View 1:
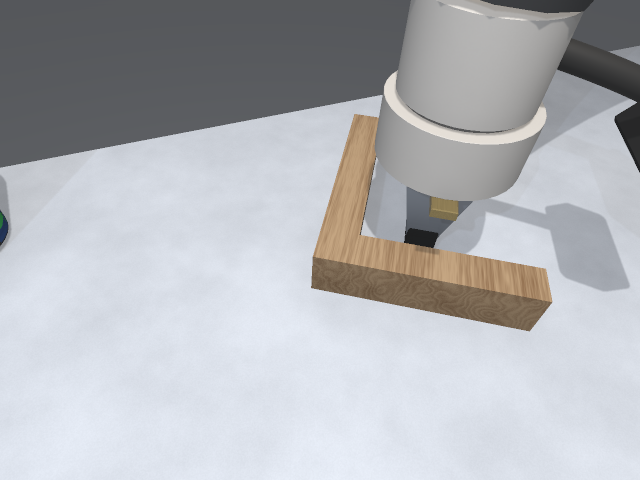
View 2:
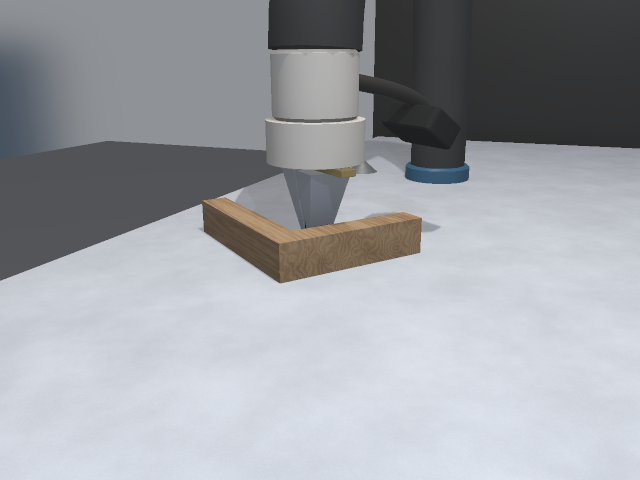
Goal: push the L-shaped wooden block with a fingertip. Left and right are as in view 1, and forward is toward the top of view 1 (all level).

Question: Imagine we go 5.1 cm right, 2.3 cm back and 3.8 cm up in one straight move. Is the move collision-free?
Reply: Yes
